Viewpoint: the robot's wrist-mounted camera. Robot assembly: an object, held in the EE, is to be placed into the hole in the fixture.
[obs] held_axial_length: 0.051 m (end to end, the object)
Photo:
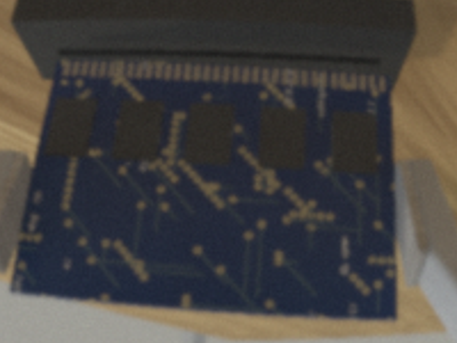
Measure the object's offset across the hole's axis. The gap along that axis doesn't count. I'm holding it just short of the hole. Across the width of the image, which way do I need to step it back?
To the left.

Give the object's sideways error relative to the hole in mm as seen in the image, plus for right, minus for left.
+1.3 mm

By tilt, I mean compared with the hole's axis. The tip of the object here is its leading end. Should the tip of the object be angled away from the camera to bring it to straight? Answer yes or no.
no

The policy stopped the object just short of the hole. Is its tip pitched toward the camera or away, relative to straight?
Its tip is pitched away from the camera.

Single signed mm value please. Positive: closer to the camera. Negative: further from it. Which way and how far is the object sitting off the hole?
3.5
